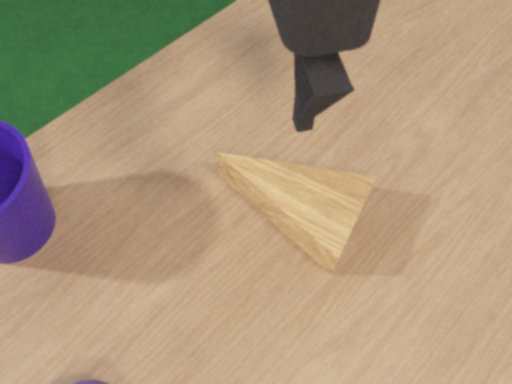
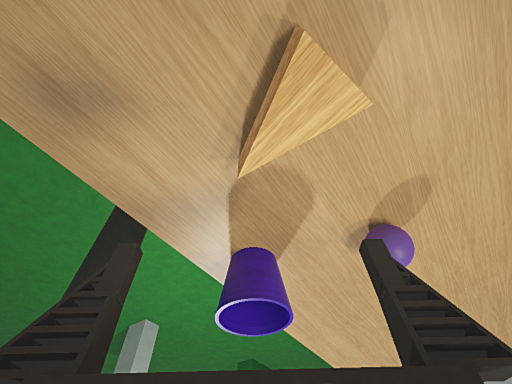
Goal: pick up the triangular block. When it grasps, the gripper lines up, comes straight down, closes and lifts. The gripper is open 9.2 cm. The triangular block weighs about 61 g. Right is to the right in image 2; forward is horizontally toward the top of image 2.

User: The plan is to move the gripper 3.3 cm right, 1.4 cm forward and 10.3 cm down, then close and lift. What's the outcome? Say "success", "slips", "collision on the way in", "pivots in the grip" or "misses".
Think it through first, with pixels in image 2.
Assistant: Open fingertips: [230, 116] and [363, 115]
Their height above the table: 2.5 cm
Way in: clear.
The fingers overlap it by 0.4 cm from their tips.
Width at the pads: 5.6 cm
Once gripped, the pads press on it about 15° from head-on.
Weight: about 61 g
Center of mass: [297, 105], 0.7 cm horizontally from the middle of where it's gripped
The pads can hold that.
Answer: success

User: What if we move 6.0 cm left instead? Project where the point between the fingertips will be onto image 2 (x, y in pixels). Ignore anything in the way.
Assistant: [108, 248]

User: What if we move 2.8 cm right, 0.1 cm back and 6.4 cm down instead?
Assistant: [295, 165]

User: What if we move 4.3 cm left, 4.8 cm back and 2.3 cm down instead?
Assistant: [179, 269]

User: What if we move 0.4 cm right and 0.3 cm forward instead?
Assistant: [261, 241]

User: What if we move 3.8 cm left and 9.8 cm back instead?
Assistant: [194, 345]

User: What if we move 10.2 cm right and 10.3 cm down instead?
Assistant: [390, 133]

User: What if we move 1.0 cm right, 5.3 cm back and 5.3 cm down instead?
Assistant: [265, 235]

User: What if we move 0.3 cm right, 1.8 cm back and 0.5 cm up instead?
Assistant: [258, 280]
